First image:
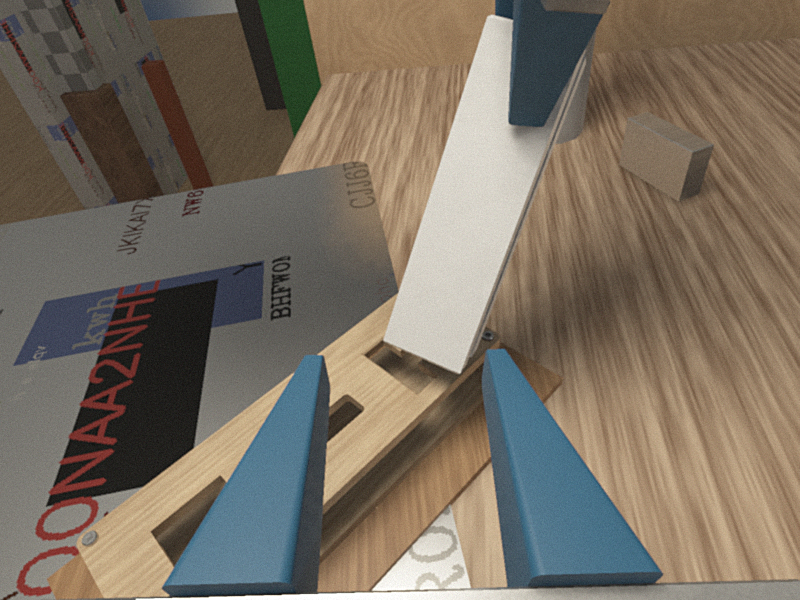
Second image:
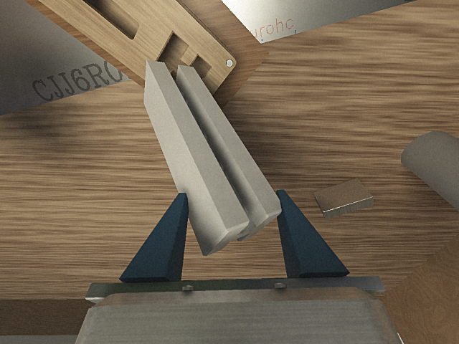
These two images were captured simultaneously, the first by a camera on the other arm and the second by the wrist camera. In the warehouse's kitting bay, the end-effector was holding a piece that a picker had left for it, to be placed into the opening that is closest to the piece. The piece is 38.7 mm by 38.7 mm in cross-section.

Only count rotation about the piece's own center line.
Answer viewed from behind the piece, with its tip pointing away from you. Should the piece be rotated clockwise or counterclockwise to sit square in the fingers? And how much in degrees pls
counterclockwise, 25 degrees
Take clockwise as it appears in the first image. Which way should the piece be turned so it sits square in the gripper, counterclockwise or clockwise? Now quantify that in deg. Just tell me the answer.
counterclockwise, 25 degrees
